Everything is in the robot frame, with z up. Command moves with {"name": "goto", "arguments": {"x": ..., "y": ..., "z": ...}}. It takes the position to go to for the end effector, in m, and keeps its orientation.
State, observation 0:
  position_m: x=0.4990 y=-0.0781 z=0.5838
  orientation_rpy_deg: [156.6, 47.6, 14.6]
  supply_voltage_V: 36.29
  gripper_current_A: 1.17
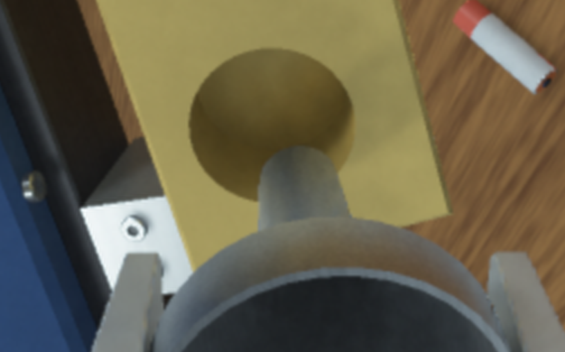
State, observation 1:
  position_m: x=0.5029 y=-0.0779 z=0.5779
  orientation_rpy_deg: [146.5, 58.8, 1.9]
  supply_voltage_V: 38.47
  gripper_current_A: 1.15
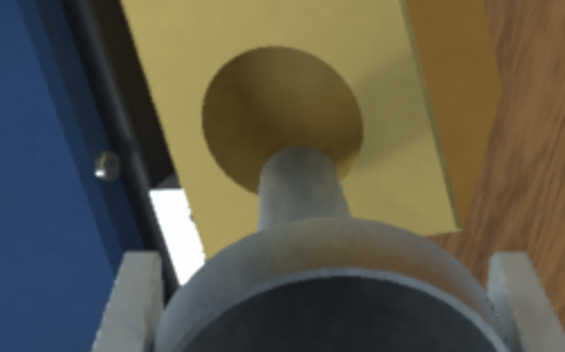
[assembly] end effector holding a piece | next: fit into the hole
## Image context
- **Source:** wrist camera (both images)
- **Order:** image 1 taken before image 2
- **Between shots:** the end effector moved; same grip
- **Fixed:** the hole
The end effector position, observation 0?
x=0.4990 y=-0.0781 z=0.5838
